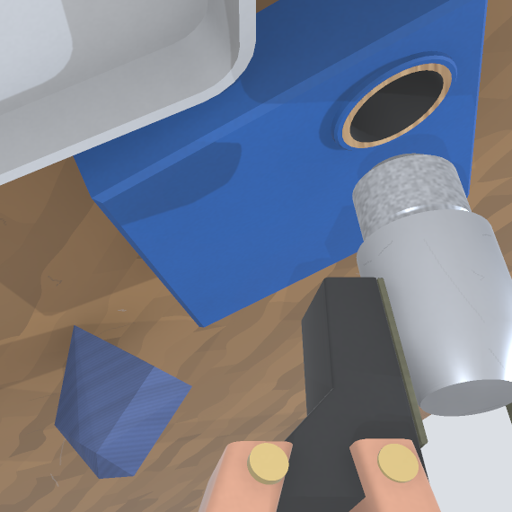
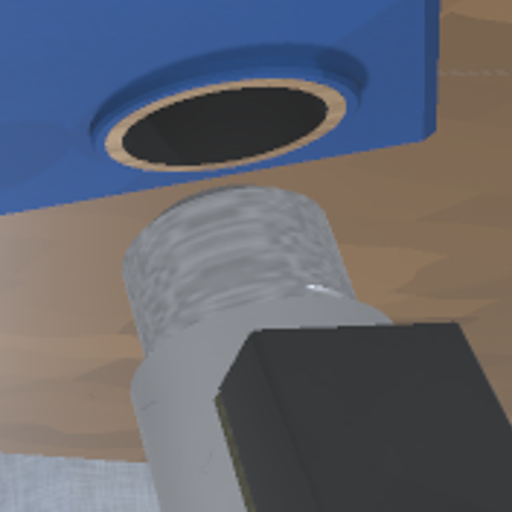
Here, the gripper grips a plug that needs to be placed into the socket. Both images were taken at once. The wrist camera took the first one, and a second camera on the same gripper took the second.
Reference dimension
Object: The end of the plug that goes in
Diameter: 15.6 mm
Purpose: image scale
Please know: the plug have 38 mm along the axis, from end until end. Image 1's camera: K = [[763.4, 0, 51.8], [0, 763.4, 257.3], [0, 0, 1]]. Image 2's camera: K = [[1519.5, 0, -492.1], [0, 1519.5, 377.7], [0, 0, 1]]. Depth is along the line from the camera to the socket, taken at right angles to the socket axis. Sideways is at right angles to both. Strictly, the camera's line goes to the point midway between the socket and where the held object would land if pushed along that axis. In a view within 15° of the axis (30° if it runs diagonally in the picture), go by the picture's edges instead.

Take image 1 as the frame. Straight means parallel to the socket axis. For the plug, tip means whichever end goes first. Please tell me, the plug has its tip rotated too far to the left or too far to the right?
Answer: Too far to the right.
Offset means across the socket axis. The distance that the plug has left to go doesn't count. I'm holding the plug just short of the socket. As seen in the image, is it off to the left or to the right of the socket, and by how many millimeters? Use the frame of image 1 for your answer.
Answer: To the left, 5.5 mm
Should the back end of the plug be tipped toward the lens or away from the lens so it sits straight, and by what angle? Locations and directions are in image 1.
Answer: Away from the lens, 13°
